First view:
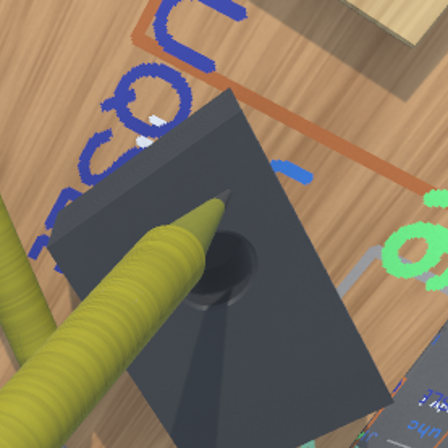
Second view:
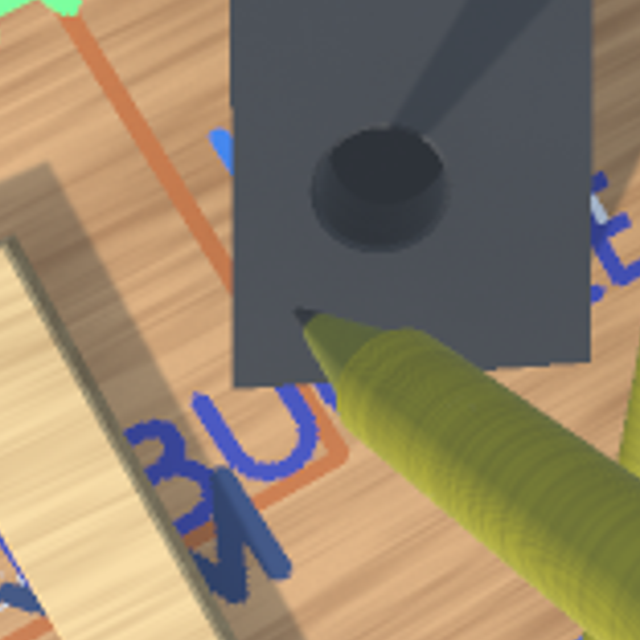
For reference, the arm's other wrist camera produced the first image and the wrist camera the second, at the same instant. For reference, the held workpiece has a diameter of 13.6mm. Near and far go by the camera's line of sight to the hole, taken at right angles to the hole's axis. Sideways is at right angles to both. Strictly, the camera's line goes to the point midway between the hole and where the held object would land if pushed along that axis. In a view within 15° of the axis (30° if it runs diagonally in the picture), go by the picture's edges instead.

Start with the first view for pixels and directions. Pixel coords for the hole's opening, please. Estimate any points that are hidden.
(214, 271)
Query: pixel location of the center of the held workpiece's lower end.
(228, 192)
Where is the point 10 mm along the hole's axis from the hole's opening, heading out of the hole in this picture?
(216, 286)
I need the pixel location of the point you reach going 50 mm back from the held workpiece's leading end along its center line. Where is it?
(121, 314)
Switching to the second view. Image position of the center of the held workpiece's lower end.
(298, 312)
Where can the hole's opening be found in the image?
(382, 188)
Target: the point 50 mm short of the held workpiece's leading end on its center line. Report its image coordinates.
(473, 445)
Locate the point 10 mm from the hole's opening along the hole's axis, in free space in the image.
(379, 204)
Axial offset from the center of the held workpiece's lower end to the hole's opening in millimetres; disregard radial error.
5.6 mm
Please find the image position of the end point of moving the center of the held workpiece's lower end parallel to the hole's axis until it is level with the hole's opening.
(301, 301)
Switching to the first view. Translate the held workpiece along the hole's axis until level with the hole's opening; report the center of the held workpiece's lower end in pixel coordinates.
(226, 186)
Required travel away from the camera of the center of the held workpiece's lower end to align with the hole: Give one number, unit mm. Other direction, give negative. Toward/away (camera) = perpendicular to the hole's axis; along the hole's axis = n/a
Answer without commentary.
16.8
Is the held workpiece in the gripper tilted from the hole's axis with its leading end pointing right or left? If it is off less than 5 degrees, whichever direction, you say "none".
right
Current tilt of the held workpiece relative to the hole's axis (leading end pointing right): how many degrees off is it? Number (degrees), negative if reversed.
25
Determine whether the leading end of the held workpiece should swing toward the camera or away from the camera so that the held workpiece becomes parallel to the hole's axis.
away
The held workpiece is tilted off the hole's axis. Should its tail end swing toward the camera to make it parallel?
yes
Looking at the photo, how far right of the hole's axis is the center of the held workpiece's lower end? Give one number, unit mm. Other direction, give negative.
5.9
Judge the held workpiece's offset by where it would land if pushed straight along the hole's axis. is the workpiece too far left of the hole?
no
